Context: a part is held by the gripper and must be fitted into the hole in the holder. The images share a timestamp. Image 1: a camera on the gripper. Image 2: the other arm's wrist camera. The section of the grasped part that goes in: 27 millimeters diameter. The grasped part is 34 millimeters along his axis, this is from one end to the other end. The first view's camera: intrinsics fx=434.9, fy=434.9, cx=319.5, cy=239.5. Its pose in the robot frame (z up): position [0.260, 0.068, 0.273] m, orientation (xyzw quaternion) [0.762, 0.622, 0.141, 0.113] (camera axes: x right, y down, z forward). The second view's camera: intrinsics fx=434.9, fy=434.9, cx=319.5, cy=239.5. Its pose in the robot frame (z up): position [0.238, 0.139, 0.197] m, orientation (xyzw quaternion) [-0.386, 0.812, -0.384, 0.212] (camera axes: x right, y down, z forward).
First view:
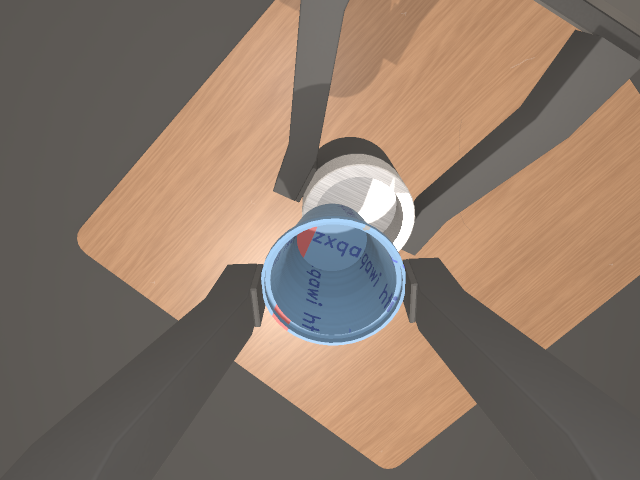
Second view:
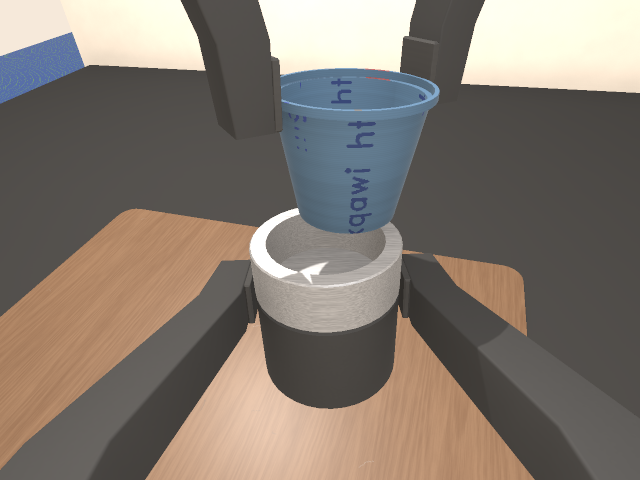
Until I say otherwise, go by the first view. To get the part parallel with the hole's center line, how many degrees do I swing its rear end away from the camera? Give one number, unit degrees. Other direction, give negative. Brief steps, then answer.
If it were straight, the part would be seen about 25° from end-on
It's seen about 24° from end-on
Its rear end leans 25 - 24 = 1° towards the camera, so its leading end points away from the camera
Answer: 1
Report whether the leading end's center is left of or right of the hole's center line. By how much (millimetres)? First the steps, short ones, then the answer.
Leading end at x=331, y=239, hole at x=358, y=219
Gap along the axis ≈ 3.9 mm
Pushed straight in, it lands at x=331, y=234
Its miss has a component of 29.3 px left
Scale that way ≈ 2.74 px/mm
Offset = 29.3 / 2.74 = 10.7 mm
Answer: left, 10.7 mm
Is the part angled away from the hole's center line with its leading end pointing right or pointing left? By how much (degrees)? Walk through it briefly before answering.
Leading end at x=331, y=239
30 mm back along its center line: x=333, y=279
If it were straight, that would be at x=336, y=282
The difference has a component of 2.7 px left
At about 3.36 px/mm, that's 2.7 / 3.36 = 0.8 mm
Its rear end leans asin(0.8 / 30) = 2° that way, so its leading end points right
Answer: right, 2°
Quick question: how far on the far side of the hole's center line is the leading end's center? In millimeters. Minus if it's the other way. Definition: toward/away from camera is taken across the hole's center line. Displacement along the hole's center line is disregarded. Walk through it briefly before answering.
The first view: leading end at x=331, y=239, hole at x=358, y=219
The second view: leading end at x=346, y=208, hole at x=325, y=238
Let g be the gap along the axis, d the offset away from the first view's camera, and s the offset to the right in the first view
s ≈ -10.7 mm
In the first view it looks 4.2 mm out along the axis: 0.4 g + 0.91 d + 0.08 s = 4.2
In the second view it looks 8.3 mm out along the axis: 0.85 g + 0.42 d - 0.32 s = 8.3
Solving: g = 3.8 mm, d = 3.9 mm
Answer: 3.9
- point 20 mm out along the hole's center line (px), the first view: x=364, y=243
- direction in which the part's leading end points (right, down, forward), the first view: [0.01, -0.41, 0.91]
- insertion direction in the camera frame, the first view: [-0.02, -0.43, 0.90]
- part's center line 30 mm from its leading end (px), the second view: x=350, y=101
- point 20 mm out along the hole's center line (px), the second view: x=322, y=170
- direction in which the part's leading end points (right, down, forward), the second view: [0.00, 0.84, 0.54]
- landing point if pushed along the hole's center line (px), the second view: x=346, y=220
